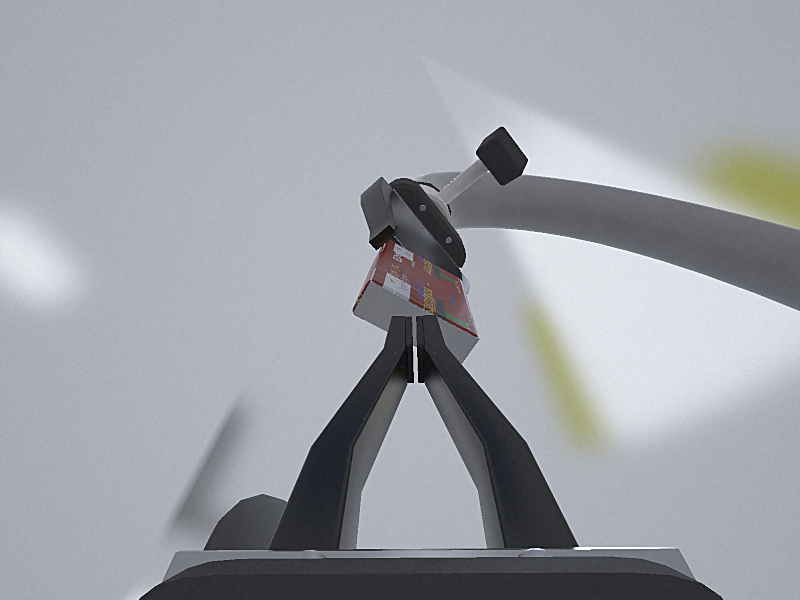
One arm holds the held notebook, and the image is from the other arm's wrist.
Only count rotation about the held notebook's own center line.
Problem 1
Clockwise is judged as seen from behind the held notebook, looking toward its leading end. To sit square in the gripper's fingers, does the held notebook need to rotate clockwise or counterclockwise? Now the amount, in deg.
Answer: counterclockwise, 21°

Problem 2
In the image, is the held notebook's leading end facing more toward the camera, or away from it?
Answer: toward

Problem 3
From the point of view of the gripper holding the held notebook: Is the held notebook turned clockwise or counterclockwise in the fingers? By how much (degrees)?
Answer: clockwise, 21°

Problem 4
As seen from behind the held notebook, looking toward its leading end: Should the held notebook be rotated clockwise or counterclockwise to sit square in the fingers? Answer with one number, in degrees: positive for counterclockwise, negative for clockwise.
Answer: 21

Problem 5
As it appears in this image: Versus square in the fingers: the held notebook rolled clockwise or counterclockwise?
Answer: counterclockwise
